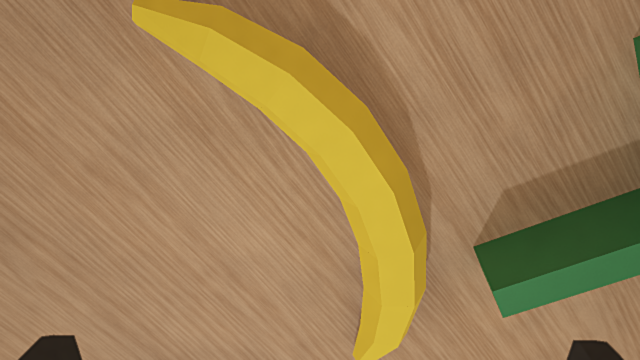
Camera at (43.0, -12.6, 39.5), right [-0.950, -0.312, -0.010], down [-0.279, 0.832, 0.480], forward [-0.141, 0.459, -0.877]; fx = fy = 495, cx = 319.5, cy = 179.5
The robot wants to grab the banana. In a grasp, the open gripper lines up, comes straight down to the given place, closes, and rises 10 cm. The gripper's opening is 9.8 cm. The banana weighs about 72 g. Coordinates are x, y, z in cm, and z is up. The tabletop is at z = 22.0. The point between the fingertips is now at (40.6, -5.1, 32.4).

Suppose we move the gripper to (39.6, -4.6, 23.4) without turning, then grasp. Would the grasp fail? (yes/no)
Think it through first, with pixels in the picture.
Open fingertips: (213, 173) and (479, 175)
Their height above the table: 1.4 cm
Way in: clear.
The fingers overlap it by 1.0 cm from their tips.
They meet a corner or a slope.
That's too steep for friction to hold.
Answer: yes

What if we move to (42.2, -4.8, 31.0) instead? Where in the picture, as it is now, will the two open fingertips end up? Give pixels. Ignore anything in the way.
(33, 291) and (468, 295)

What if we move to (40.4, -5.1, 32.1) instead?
(96, 340) and (569, 345)
